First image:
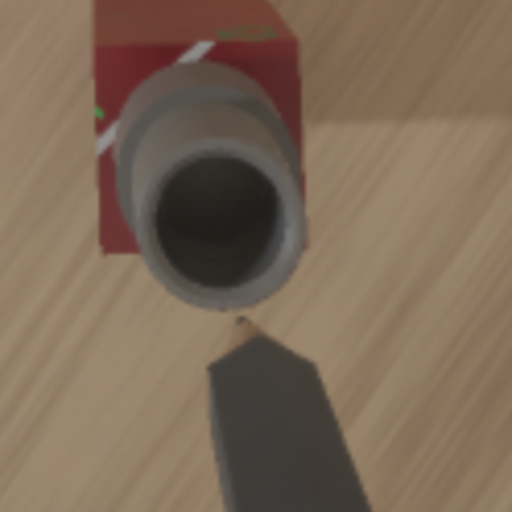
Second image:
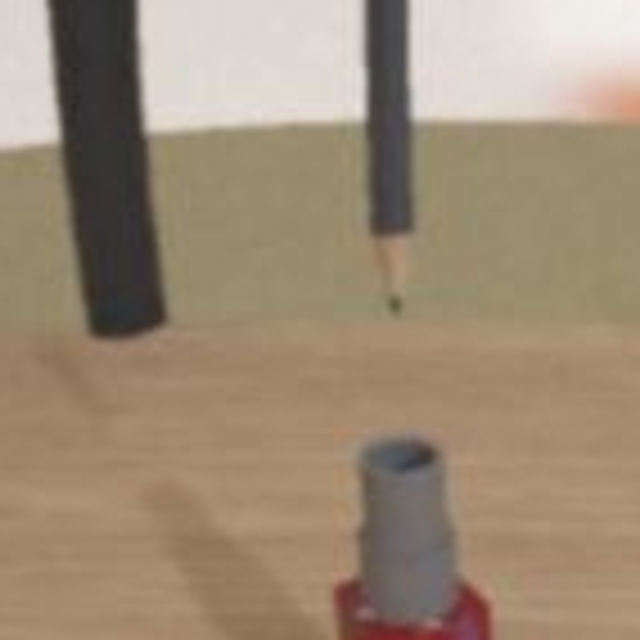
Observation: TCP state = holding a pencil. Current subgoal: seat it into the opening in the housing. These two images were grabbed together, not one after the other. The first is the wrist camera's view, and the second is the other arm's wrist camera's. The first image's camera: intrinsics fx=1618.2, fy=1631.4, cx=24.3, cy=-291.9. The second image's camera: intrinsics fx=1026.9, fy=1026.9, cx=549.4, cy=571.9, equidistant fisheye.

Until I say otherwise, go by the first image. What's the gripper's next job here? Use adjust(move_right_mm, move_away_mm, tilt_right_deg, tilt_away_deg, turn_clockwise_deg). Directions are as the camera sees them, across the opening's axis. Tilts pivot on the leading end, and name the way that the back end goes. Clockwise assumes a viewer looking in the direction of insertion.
adjust(0.6, 0.2, 0, 0, 0)
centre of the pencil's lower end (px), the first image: (241, 321)
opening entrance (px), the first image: (221, 224)
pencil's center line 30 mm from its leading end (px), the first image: (279, 456)
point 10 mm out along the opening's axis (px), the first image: (228, 250)
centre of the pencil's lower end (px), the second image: (395, 314)
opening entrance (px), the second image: (401, 453)
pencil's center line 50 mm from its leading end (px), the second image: (387, 74)
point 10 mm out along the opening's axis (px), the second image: (399, 413)
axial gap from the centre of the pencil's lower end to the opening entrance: 33 mm
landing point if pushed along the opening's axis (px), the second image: (402, 454)
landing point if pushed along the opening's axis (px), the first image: (215, 224)
